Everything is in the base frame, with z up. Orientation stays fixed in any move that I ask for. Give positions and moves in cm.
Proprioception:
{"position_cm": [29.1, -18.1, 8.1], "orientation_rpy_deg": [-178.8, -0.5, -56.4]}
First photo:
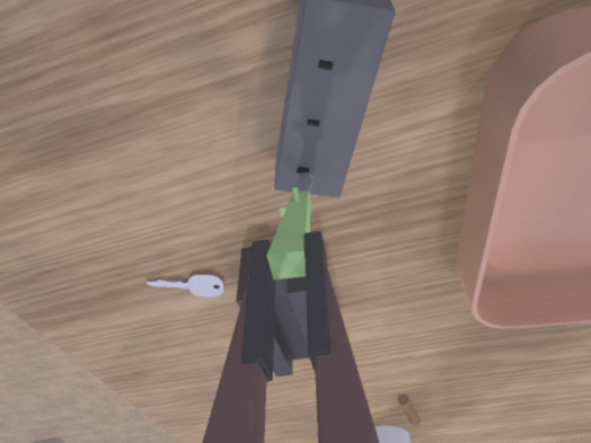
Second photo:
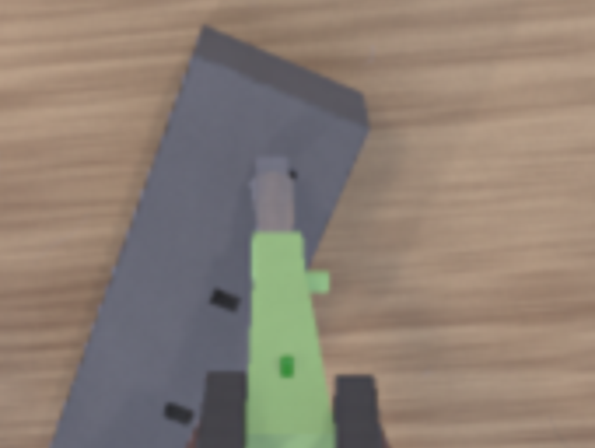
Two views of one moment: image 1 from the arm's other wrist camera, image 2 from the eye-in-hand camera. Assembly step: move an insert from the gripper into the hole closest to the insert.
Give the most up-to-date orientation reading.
[-178.8, -0.5, -56.4]
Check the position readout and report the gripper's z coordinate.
8.1
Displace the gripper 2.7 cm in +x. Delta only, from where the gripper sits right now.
[2.7, 0.0, 0.0]
